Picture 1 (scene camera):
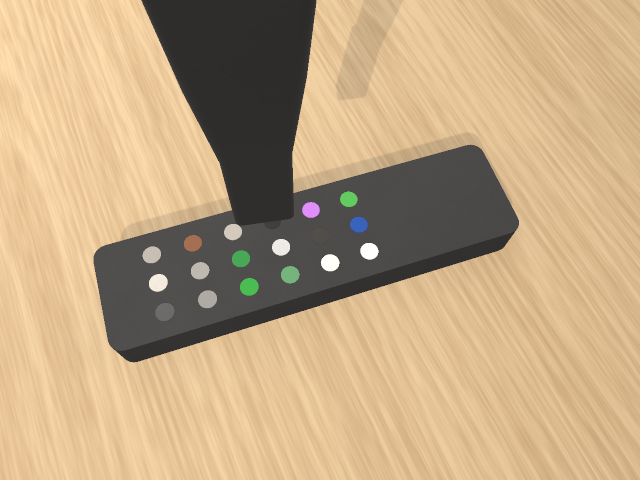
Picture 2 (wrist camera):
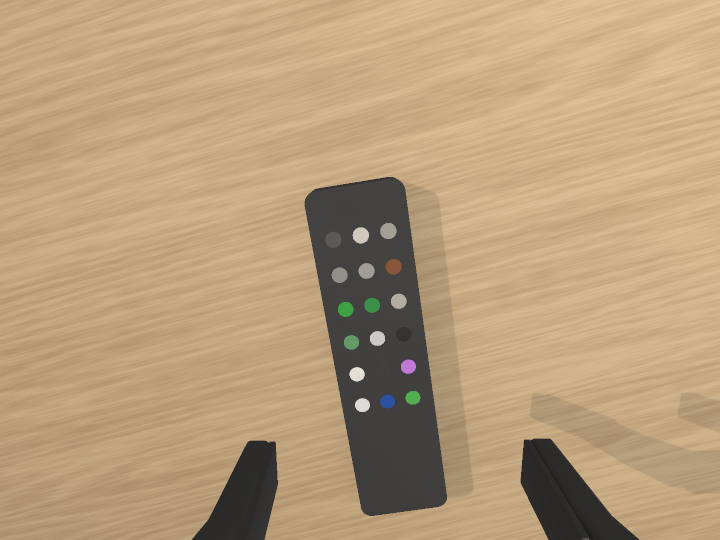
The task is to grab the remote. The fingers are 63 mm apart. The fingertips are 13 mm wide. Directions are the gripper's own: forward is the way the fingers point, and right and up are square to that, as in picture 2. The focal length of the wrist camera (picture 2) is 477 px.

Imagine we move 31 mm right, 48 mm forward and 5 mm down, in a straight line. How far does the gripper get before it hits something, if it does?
All the way

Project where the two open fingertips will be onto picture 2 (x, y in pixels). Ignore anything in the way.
(387, 390) and (563, 389)

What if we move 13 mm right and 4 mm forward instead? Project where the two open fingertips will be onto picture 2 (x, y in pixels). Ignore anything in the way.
(328, 452) and (564, 450)

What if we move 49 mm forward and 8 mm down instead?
(300, 396) and (474, 394)

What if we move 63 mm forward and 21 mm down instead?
(305, 409) and (465, 408)

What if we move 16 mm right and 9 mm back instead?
(335, 484) and (598, 482)
